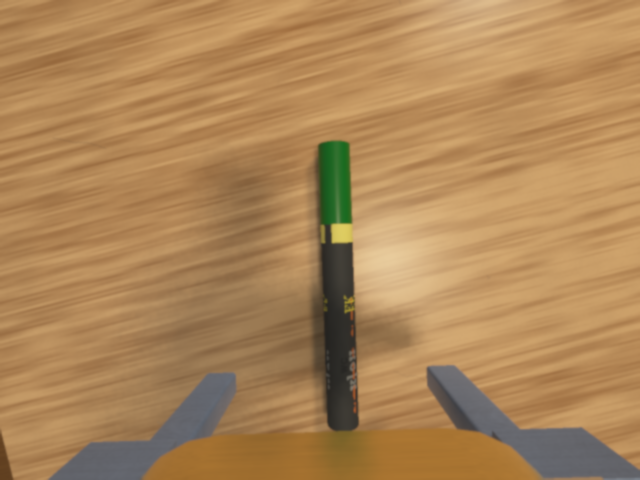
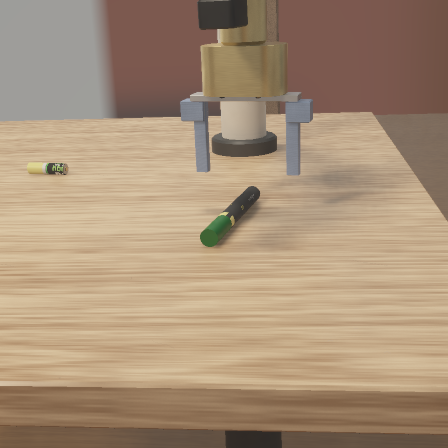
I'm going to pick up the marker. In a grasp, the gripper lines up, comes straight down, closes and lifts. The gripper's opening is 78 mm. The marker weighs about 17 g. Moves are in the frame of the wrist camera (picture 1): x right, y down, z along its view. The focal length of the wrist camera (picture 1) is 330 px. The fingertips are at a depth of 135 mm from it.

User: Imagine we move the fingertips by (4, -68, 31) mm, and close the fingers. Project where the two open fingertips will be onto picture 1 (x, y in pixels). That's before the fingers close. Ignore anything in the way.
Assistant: (258, 221) and (413, 215)

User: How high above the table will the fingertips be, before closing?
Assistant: 8 mm

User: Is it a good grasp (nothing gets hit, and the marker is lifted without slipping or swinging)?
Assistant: Yes.

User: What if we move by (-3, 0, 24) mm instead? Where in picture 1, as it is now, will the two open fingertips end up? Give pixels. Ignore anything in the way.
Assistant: (242, 361) and (403, 355)

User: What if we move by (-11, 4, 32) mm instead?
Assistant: (230, 362) and (383, 357)

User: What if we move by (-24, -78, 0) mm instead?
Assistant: (178, 192) and (367, 184)

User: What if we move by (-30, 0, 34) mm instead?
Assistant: (194, 354) and (346, 349)

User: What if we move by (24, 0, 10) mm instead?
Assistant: (296, 374) and (474, 368)
